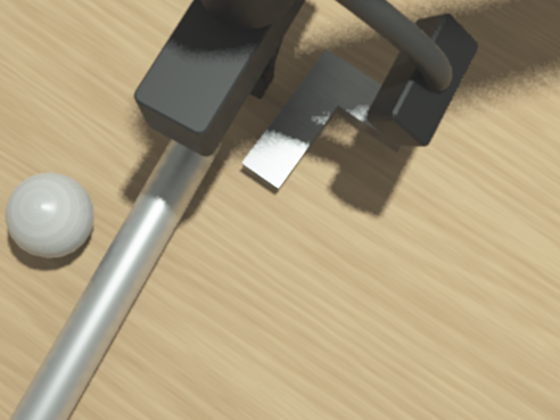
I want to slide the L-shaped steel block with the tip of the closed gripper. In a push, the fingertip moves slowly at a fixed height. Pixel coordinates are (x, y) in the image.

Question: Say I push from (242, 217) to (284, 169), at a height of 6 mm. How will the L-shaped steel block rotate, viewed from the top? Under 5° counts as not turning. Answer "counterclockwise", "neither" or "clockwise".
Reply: neither
